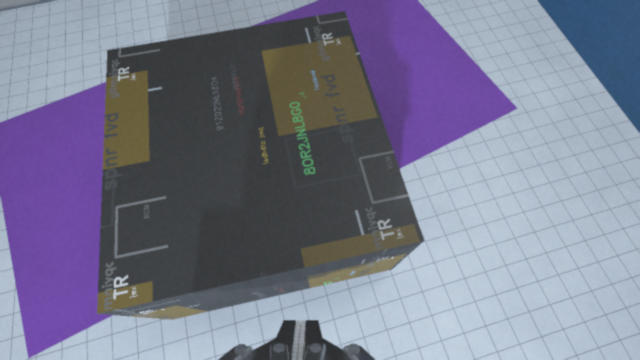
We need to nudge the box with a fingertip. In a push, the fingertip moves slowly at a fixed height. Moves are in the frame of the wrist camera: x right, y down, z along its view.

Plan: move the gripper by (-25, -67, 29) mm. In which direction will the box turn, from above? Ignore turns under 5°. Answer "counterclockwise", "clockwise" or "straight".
straight

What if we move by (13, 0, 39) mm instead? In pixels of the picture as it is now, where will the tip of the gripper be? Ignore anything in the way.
(327, 310)

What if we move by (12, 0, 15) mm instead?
(326, 328)
